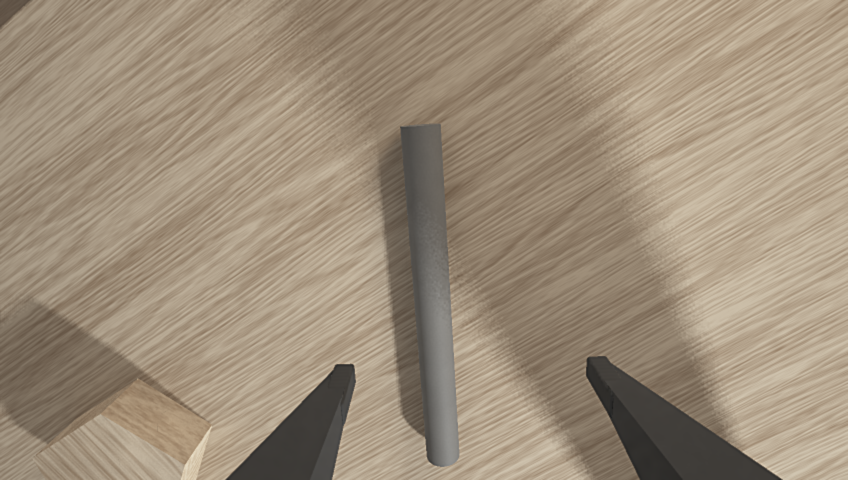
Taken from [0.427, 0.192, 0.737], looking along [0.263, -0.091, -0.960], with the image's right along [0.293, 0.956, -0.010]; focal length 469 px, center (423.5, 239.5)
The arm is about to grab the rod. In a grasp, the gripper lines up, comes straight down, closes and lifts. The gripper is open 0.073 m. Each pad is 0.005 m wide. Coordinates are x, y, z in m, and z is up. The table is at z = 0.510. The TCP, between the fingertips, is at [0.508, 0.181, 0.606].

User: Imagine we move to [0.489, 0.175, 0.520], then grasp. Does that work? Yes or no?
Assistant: Yes
